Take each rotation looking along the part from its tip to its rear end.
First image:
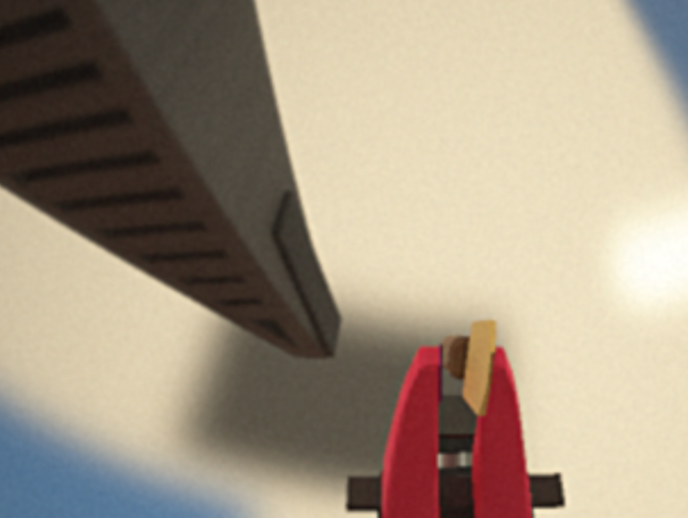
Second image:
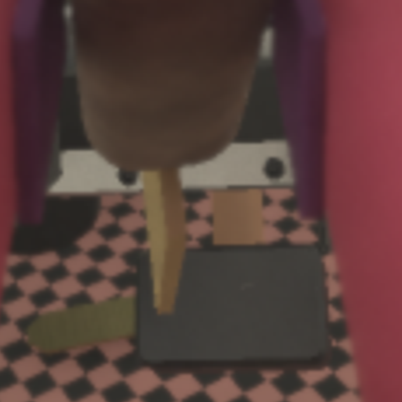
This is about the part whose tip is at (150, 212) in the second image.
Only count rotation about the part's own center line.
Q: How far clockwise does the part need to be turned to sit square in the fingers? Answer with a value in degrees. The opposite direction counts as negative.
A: -6.9
